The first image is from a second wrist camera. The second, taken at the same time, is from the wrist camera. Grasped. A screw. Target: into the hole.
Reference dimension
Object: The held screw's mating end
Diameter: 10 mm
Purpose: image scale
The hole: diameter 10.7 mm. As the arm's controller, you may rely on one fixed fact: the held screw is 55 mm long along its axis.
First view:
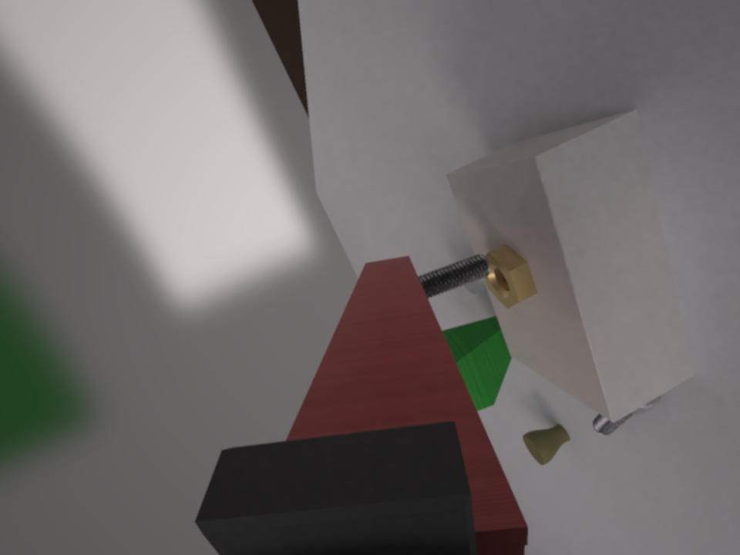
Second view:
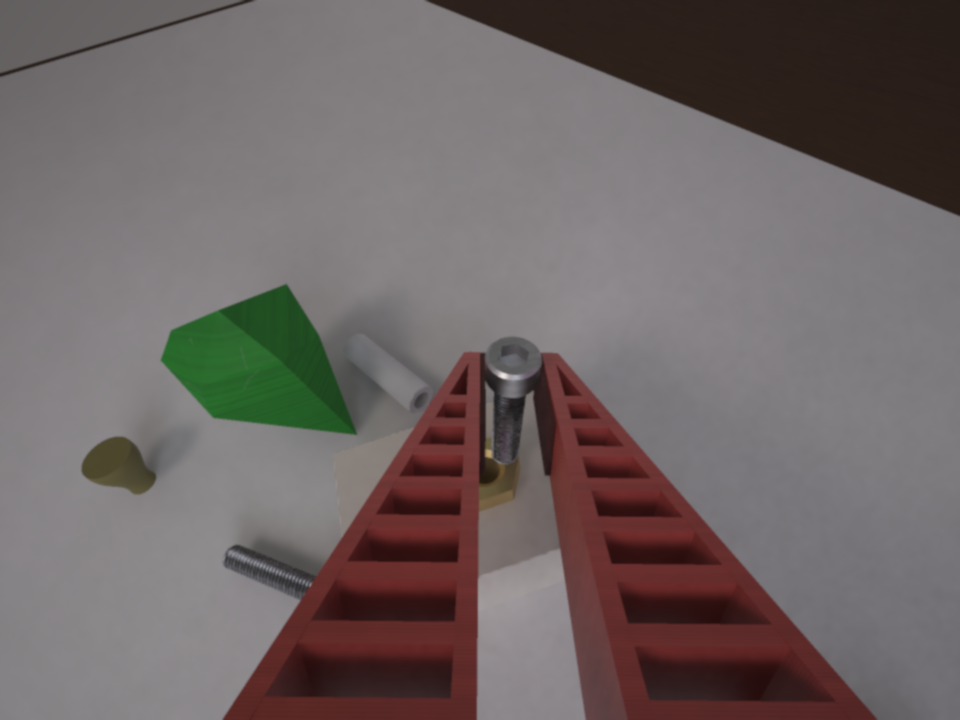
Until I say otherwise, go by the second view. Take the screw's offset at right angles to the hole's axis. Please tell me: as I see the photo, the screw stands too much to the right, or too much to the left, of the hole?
Too much to the right
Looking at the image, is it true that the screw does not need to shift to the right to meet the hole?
Yes
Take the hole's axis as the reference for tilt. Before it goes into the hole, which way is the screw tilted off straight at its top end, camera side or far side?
Camera side
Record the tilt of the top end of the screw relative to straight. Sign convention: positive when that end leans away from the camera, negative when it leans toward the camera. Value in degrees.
-2°
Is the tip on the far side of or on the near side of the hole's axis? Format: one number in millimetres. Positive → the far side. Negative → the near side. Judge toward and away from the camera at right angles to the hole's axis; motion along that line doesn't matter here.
2.8
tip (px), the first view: (483, 264)
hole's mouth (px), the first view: (498, 281)
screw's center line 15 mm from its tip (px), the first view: (451, 276)
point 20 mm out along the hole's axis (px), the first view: (455, 302)
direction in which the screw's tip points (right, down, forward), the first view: [0.92, -0.33, 0.20]
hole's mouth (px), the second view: (484, 467)
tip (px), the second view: (504, 452)
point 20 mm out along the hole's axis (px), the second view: (477, 439)
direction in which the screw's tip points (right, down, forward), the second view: [-0.01, 0.63, 0.78]
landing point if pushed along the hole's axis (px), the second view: (505, 456)
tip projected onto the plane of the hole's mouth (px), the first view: (489, 262)
